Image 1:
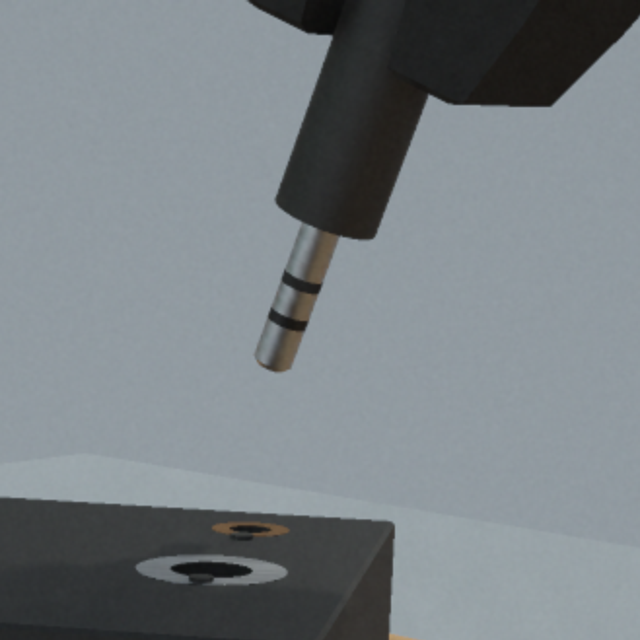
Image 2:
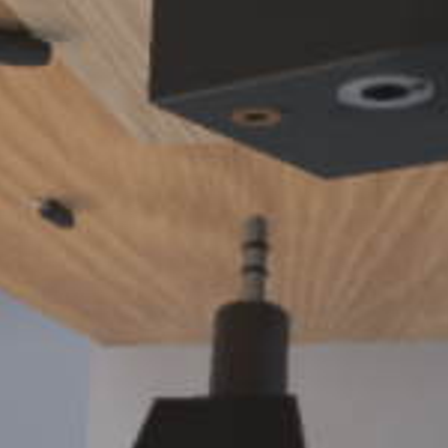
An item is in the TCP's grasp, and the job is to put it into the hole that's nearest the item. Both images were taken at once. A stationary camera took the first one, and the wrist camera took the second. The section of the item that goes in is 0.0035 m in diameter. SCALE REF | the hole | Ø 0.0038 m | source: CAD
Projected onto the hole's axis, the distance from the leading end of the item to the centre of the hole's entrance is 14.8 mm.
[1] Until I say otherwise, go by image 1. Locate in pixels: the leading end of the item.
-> (270, 366)

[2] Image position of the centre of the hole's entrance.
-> (250, 529)

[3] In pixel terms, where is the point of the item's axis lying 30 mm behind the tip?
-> (391, 35)

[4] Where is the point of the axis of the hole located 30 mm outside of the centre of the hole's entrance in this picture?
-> (262, 187)

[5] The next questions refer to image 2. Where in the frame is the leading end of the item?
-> (257, 220)

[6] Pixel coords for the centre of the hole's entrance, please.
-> (256, 117)

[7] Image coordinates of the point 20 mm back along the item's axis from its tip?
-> (249, 364)

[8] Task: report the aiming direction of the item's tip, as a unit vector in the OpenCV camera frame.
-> [0.00, -0.76, 0.65]

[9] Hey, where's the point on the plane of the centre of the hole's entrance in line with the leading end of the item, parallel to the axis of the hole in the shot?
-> (258, 113)

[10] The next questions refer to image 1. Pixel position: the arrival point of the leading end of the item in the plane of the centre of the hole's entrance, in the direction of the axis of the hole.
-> (264, 532)

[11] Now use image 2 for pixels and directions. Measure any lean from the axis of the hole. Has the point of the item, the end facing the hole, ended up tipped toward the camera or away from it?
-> Away from it

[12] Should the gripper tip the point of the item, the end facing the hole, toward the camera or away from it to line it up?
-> Toward the camera

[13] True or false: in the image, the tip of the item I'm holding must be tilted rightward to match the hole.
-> False

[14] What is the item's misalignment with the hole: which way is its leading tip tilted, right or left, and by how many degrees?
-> Right, 2.5 degrees

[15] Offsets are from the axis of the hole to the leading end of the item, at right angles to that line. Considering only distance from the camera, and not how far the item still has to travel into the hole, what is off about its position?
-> It is too close to the camera

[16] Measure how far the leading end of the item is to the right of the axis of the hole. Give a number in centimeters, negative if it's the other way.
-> 0.02

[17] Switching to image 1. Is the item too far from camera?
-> No

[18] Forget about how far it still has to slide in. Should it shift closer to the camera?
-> No

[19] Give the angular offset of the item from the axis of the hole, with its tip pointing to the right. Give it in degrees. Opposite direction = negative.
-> -17.3

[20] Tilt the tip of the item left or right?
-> Right

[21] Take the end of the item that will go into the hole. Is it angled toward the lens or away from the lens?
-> Away from the lens

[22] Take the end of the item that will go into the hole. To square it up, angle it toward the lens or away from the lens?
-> Toward the lens
